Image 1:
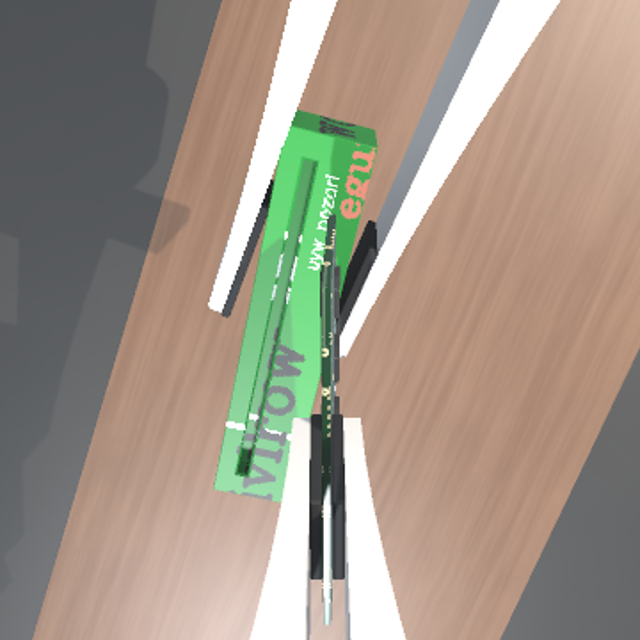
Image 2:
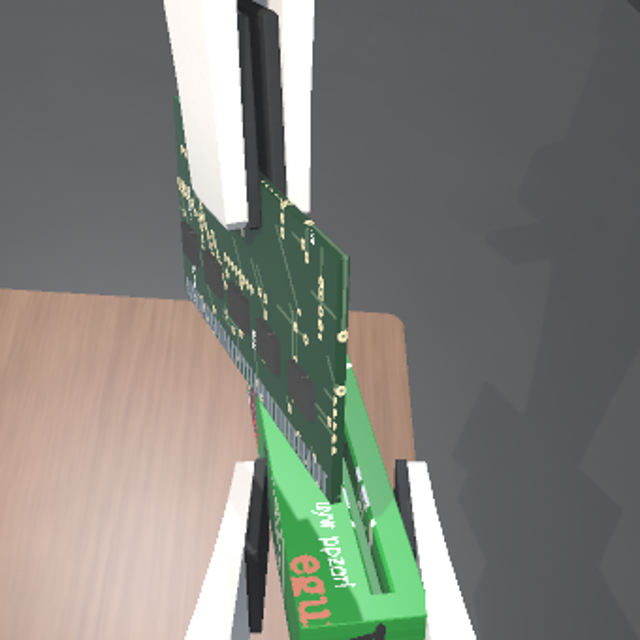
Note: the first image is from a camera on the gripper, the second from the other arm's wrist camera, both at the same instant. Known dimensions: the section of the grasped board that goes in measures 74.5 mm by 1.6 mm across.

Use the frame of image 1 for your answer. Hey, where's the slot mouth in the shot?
[272, 332]

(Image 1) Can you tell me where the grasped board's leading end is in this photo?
[332, 384]

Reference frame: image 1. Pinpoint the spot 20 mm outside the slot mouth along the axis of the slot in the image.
[267, 372]

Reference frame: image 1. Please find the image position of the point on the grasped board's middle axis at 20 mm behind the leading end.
[329, 432]

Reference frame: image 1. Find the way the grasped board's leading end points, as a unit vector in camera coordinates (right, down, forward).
[0.01, -0.59, 0.81]

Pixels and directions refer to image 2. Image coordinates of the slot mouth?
[340, 441]

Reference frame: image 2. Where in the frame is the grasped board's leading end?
[251, 381]

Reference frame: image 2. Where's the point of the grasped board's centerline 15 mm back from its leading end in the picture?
[248, 296]

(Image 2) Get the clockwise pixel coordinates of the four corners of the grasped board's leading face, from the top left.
[187, 295], [195, 294], [337, 497], [326, 499]

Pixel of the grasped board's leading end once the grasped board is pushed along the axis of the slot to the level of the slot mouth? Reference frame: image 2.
[253, 434]

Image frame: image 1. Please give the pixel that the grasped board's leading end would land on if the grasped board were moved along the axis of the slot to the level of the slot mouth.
[332, 363]

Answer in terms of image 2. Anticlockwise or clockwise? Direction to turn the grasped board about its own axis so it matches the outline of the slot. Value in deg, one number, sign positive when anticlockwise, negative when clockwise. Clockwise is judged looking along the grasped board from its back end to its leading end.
-13

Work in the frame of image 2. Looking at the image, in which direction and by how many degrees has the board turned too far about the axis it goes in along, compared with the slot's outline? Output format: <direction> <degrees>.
counterclockwise 13

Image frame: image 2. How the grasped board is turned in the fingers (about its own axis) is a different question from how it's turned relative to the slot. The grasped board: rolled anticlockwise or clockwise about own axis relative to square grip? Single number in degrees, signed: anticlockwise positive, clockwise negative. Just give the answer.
0

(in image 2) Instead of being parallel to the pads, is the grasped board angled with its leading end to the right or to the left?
left

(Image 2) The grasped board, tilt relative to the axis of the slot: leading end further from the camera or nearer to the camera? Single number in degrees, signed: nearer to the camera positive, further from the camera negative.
2

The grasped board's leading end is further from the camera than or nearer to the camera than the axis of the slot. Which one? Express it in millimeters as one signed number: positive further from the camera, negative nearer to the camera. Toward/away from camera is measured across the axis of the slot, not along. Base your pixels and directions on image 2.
2.5

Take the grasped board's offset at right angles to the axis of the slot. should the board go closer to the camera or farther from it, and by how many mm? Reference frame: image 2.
closer to the camera, 2.5 mm

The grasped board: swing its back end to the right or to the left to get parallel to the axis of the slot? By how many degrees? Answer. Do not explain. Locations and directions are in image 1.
right, 1 degree

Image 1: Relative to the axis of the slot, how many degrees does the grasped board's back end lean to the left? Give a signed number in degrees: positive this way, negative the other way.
1
